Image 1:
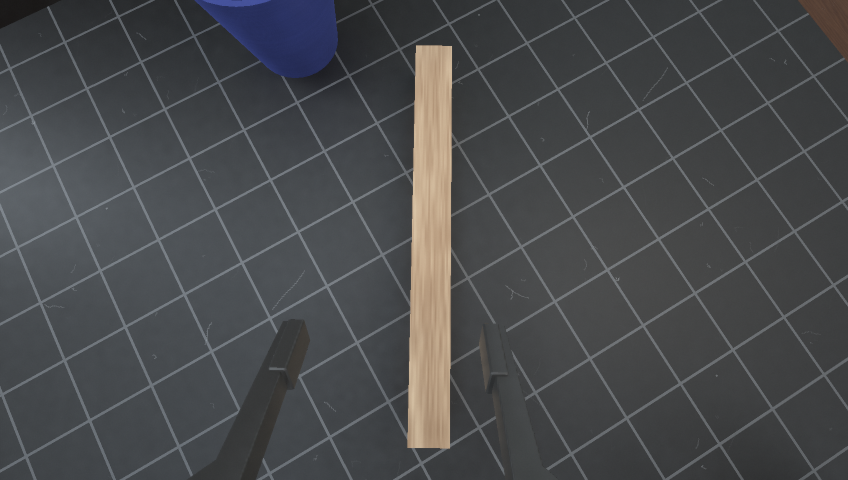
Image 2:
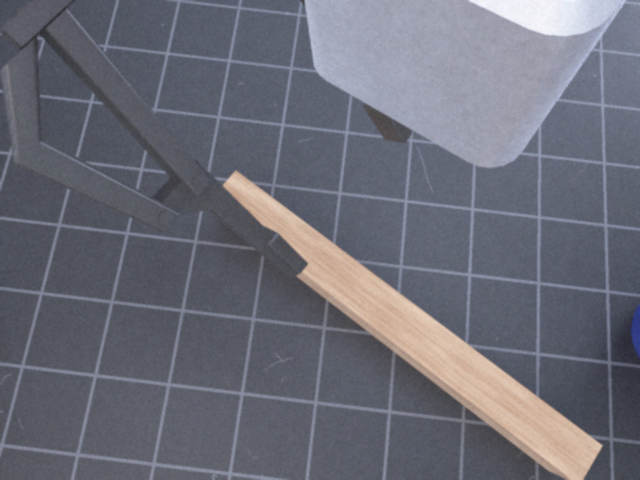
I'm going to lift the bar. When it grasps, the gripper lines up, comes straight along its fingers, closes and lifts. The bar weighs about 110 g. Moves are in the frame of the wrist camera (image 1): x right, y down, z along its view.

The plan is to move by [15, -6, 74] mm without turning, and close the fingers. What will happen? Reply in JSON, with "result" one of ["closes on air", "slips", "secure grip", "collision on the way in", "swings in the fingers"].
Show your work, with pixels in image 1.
Open fingertips: [376, 287] and [485, 289]
Their height above the table: 32 mm
Way in: clear.
The fingers overlap it by 5 mm from their tips.
Width at the pads: 22 mm
Once gripped, the pads press on it head-on.
Weight: about 110 g
Center of mass: [430, 234]
The pads can hold that.
Answer: {"result": "secure grip"}

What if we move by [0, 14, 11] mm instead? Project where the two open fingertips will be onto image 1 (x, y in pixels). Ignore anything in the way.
[317, 357] and [475, 360]

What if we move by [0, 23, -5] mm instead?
[303, 396] and [482, 400]

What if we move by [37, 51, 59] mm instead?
[412, 395] and [530, 398]

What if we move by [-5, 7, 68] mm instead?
[339, 310] and [451, 312]
